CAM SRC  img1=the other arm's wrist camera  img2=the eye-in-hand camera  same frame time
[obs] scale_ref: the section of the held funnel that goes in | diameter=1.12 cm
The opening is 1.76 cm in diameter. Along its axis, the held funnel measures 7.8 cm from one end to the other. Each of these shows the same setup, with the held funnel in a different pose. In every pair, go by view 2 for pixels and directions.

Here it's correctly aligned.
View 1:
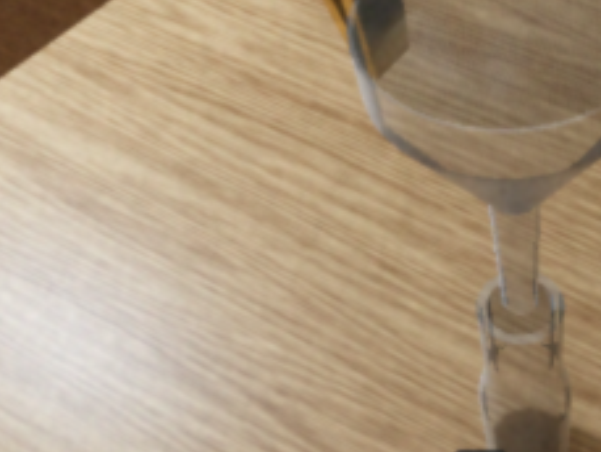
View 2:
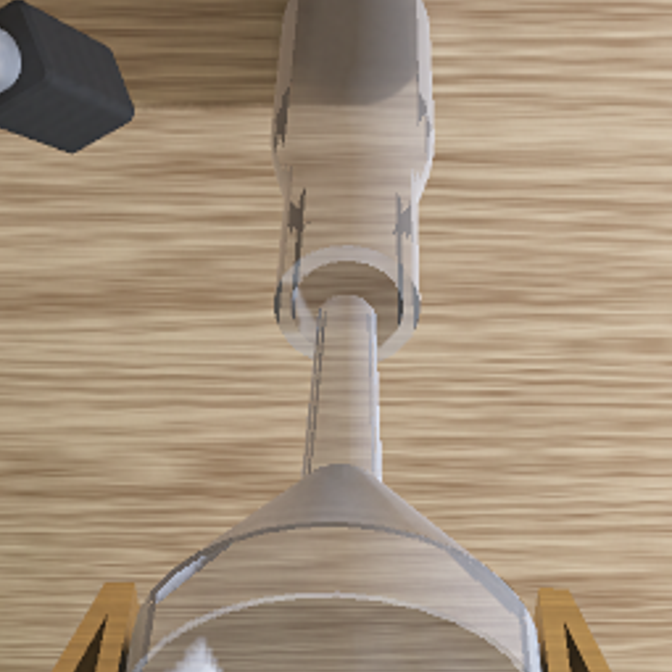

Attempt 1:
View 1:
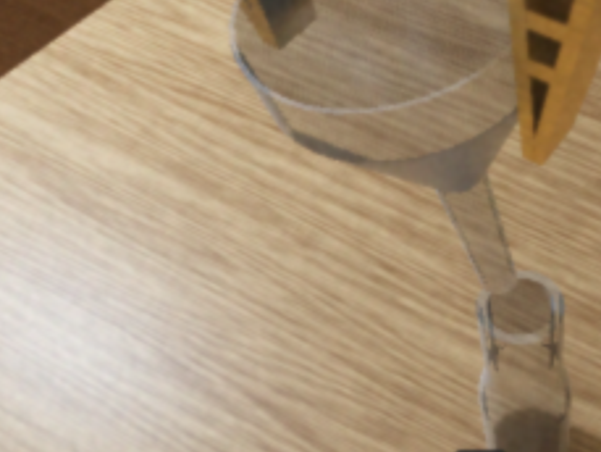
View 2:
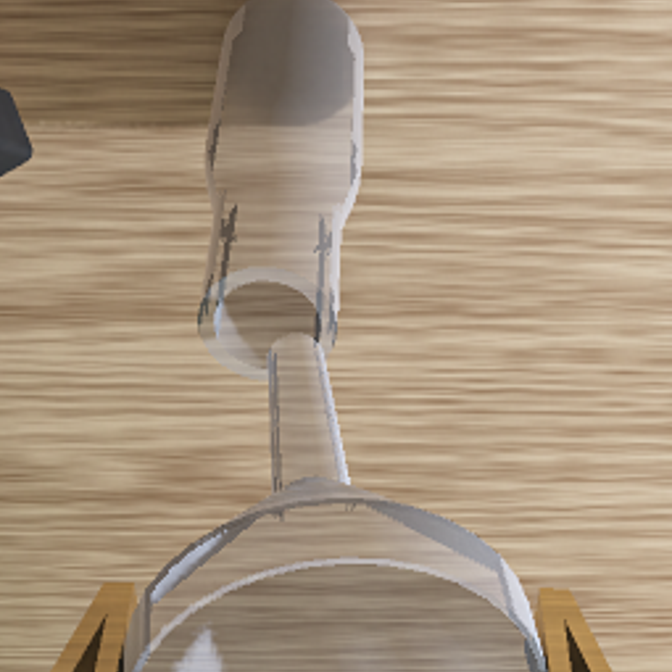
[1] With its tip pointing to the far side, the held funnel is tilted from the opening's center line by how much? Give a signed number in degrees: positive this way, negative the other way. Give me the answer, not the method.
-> 7
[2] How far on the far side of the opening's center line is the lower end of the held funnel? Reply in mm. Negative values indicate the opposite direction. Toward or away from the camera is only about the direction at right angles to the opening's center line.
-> -1.6
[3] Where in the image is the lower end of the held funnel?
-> (295, 358)
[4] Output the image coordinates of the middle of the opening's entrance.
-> (267, 326)
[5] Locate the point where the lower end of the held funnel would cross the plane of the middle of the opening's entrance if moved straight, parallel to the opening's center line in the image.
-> (298, 321)
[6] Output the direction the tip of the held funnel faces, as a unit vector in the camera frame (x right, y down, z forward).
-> [-0.10, -0.69, 0.72]
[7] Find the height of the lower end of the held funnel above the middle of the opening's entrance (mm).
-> 9.5 mm

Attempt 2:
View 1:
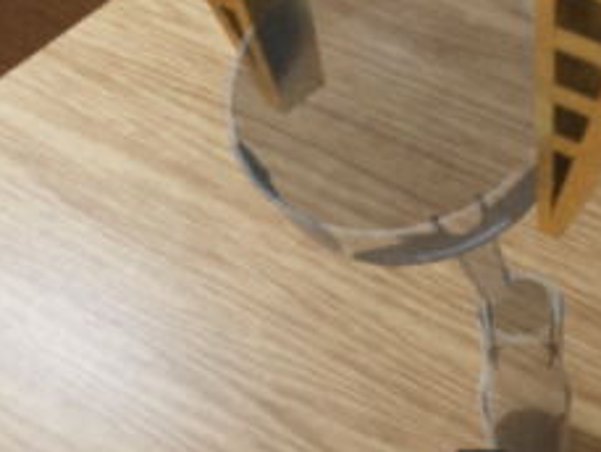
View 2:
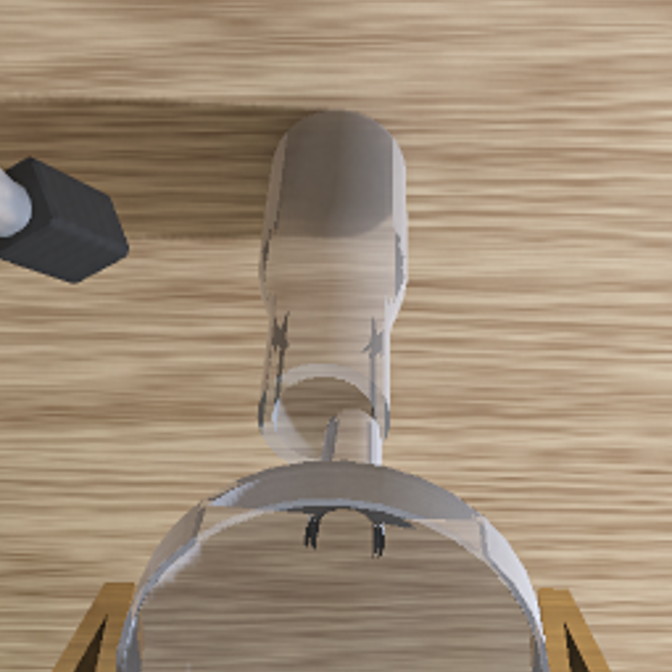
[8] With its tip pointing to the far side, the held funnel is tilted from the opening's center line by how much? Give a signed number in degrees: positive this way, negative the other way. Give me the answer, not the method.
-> 15
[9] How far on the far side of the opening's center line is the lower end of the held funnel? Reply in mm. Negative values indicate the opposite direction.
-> -3.3
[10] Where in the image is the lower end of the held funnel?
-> (352, 434)
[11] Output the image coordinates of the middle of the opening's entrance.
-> (324, 419)
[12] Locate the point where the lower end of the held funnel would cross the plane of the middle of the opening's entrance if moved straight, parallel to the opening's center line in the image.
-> (353, 405)
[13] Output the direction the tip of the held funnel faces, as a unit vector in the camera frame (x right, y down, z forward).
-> [0.02, -0.51, 0.86]
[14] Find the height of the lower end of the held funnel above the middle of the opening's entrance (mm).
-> 8.3 mm

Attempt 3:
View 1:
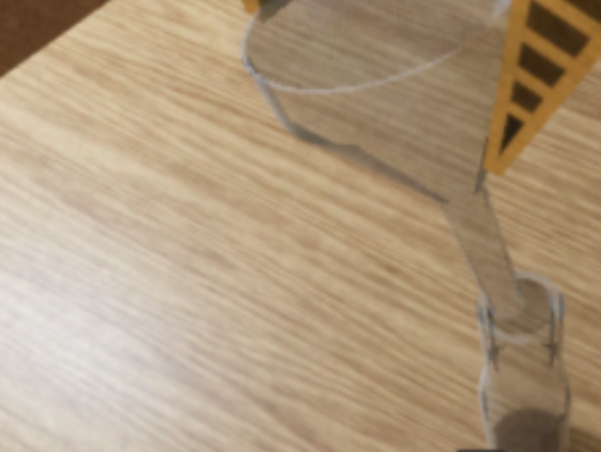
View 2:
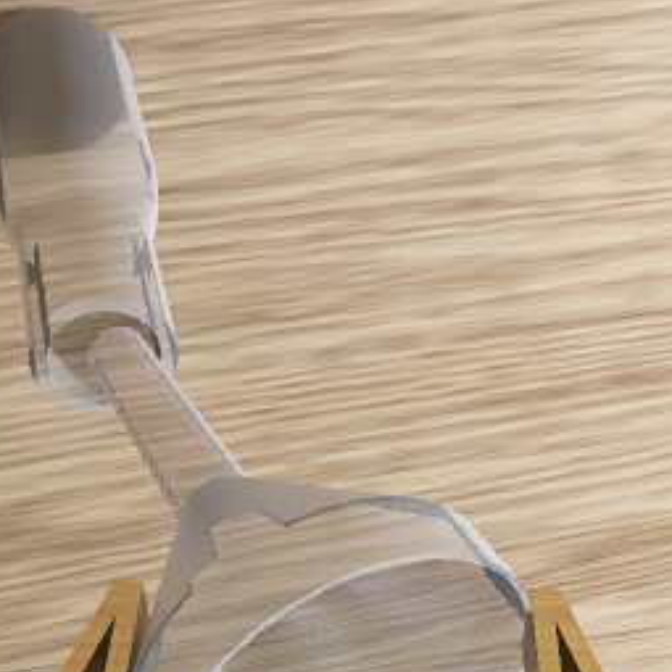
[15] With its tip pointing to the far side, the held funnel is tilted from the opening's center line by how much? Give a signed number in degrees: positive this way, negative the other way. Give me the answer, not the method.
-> 1
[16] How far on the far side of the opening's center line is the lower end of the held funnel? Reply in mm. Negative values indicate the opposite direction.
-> -3.1
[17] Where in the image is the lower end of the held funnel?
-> (116, 352)
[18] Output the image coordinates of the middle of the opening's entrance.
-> (104, 359)
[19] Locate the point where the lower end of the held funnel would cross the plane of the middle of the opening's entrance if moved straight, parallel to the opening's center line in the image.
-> (114, 340)
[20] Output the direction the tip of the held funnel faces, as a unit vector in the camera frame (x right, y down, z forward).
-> [-0.47, -0.67, 0.57]
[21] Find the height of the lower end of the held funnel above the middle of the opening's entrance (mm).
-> 2.9 mm

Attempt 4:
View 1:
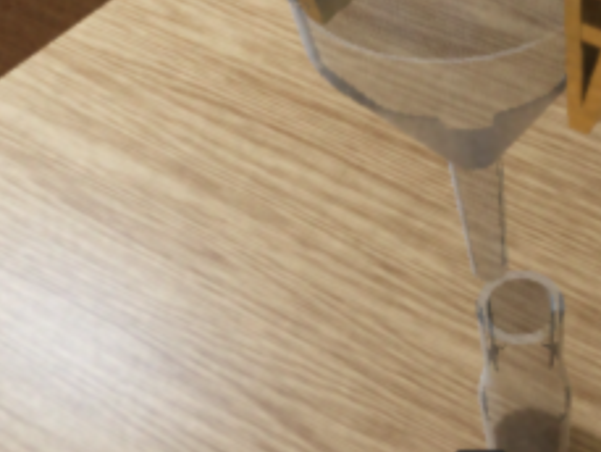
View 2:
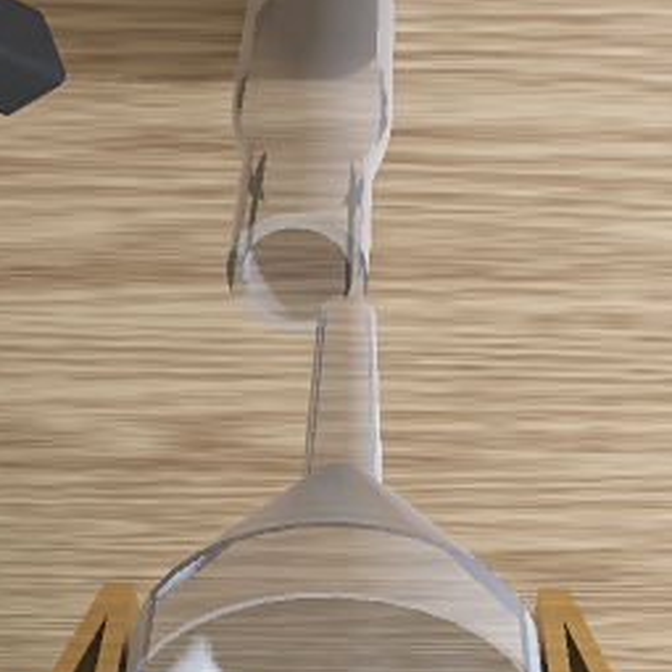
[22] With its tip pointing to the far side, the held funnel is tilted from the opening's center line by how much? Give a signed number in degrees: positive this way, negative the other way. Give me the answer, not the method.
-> 1
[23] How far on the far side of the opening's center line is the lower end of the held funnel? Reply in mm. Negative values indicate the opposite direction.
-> -0.8
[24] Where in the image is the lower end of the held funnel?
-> (346, 318)
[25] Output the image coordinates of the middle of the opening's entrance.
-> (297, 275)
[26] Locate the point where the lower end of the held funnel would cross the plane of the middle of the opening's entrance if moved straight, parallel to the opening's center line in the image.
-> (348, 276)
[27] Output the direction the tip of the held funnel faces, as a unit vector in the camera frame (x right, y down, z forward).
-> [0.01, -0.77, 0.63]
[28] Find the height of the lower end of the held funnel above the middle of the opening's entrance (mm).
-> 11.0 mm

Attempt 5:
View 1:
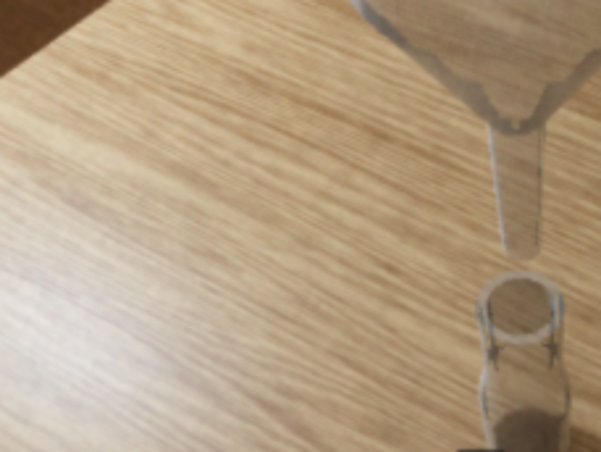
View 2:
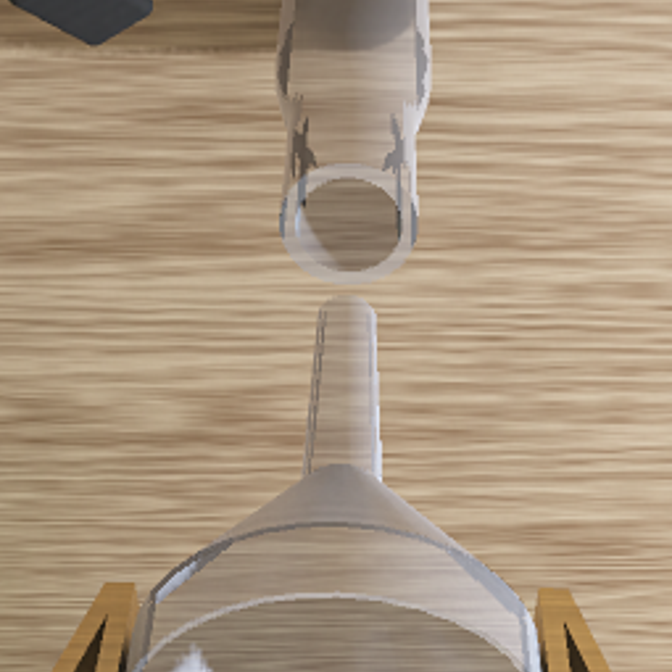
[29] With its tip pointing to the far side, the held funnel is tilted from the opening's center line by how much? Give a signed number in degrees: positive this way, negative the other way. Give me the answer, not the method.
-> 0
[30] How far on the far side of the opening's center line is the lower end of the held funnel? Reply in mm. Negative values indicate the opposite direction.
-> 2.1
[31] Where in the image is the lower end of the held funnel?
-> (346, 318)
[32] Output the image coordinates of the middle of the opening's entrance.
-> (348, 226)
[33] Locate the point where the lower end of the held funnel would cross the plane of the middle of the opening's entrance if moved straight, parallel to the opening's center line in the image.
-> (349, 237)
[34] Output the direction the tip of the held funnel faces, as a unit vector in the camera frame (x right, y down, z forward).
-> [0.01, -0.77, 0.63]
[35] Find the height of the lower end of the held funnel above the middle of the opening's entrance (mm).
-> 21.9 mm
